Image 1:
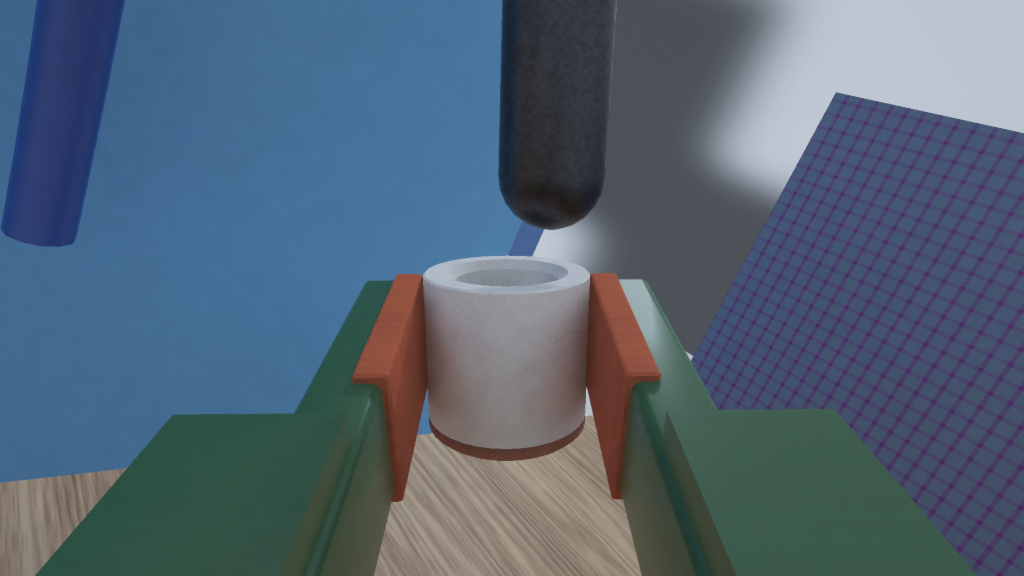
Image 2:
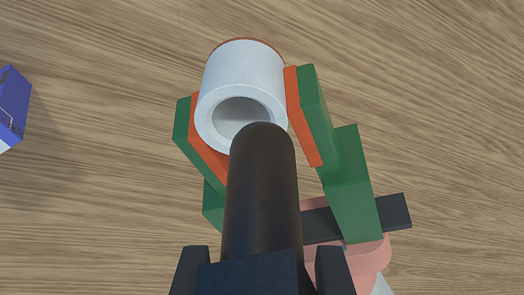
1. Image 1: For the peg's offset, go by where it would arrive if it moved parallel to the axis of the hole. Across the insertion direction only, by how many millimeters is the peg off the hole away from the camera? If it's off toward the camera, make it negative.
+1 mm
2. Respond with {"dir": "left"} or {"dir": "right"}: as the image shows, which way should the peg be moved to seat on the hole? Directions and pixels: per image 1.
{"dir": "left"}
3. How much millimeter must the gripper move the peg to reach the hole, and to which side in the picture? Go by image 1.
9 mm to the left
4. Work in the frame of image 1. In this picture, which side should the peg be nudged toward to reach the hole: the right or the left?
It should be nudged toward the left.
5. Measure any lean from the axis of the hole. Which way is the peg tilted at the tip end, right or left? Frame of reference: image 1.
Left
